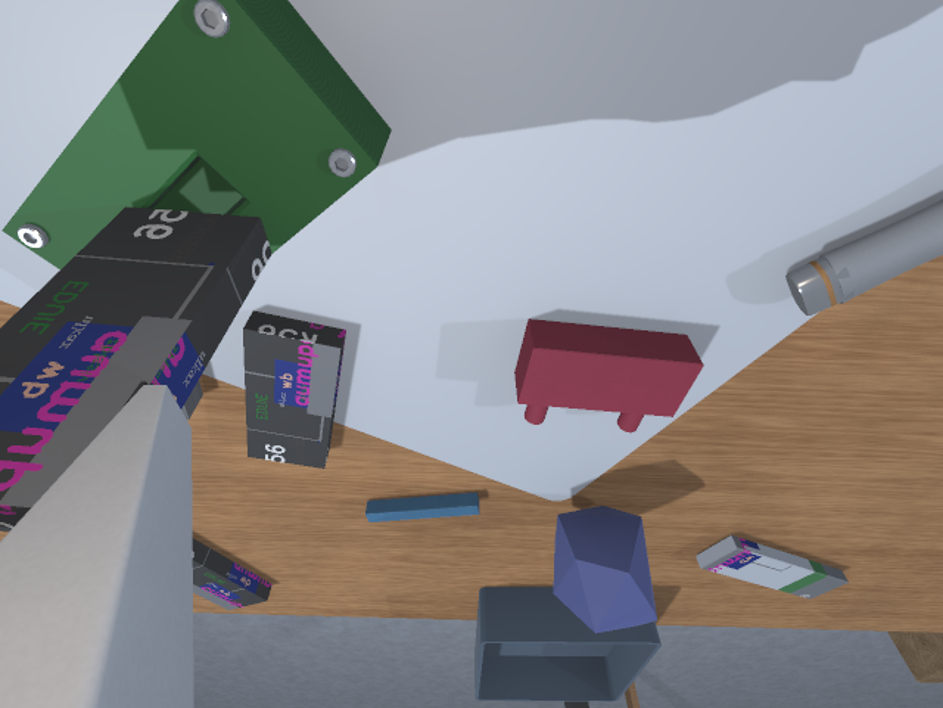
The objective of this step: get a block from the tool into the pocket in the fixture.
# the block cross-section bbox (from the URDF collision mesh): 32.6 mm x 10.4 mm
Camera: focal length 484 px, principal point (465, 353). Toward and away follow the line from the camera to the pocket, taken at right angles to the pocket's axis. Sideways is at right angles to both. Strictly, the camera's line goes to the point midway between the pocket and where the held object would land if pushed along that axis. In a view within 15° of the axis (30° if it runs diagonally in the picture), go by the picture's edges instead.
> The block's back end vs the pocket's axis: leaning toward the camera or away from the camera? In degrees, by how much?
Away, 8 deg

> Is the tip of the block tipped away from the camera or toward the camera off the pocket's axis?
Toward

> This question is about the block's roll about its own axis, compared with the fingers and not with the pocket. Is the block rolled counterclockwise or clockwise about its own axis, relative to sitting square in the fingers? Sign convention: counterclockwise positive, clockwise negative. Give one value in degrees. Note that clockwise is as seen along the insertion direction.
-2

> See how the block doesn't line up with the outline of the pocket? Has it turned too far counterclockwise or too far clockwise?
clockwise

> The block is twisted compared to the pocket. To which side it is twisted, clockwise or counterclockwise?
Clockwise
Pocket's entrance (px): (178, 222)
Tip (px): (201, 230)
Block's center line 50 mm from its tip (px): (73, 392)
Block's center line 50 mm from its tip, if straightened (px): (77, 369)
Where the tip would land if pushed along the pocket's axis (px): (204, 226)
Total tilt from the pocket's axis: 8 deg
